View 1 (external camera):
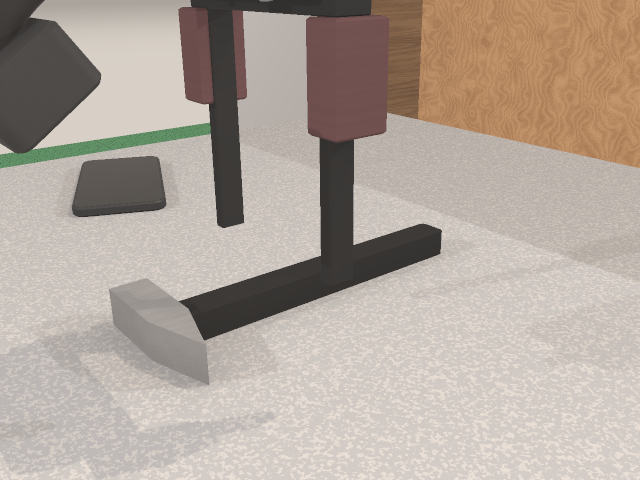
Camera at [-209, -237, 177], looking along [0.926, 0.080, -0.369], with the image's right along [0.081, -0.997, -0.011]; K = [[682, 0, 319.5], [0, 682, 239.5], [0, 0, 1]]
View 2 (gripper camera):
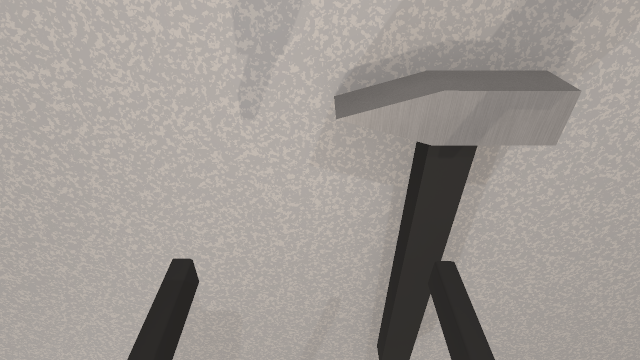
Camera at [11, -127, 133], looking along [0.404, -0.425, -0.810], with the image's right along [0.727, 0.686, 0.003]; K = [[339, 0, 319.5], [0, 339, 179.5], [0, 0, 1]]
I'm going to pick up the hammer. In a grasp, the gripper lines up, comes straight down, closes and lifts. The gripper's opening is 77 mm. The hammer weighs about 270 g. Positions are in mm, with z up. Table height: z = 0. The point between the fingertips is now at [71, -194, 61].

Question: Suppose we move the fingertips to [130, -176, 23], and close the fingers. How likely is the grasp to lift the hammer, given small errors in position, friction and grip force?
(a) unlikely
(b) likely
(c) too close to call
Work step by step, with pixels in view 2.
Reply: Open fingertips: [350, 243] and [515, 245]
Their height above the table: 23 mm
Way in: clear.
Between the pads: nothing. They close 7 mm short of it.
Answer: a

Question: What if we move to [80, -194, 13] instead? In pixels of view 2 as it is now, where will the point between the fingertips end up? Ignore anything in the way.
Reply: [329, 194]

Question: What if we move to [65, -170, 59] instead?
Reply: [355, 218]

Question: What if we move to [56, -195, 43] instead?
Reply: [281, 212]

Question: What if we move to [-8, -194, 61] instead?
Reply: [63, 120]

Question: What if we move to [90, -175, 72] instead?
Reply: [402, 299]

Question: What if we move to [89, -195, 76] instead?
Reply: [352, 338]

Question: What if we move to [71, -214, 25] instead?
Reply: [284, 227]
